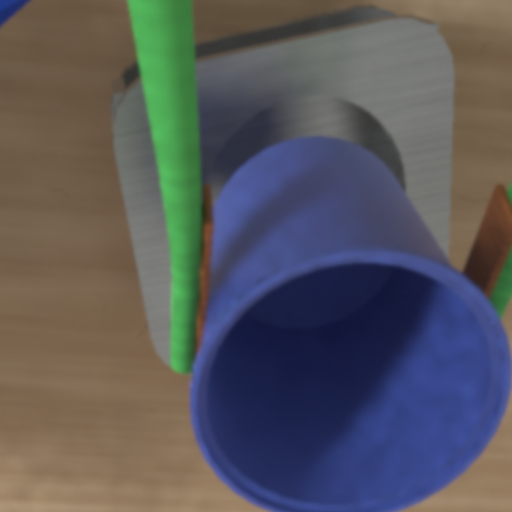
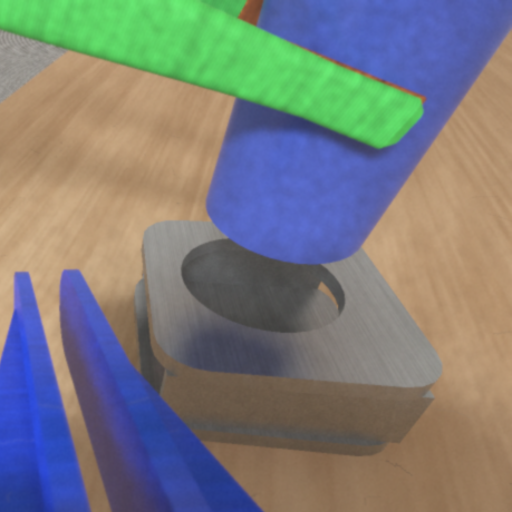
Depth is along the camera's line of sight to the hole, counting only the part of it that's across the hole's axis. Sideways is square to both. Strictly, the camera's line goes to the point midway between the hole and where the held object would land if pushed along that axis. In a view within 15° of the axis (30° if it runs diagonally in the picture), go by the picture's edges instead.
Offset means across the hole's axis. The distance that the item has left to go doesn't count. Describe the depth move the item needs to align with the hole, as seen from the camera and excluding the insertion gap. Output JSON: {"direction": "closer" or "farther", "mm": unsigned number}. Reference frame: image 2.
{"direction": "farther", "mm": 5}
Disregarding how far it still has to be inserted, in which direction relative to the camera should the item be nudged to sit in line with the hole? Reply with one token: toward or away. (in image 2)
away
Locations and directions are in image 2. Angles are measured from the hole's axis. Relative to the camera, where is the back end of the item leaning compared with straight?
Toward the camera
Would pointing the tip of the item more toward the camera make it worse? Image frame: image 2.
No
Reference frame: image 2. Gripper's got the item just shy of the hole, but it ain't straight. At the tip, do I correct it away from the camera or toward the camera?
Toward
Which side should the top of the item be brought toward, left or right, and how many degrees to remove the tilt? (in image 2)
Left, 5°
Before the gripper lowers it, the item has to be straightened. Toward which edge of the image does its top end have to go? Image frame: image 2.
Left
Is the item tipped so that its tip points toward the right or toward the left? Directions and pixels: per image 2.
Its tip points toward the left.
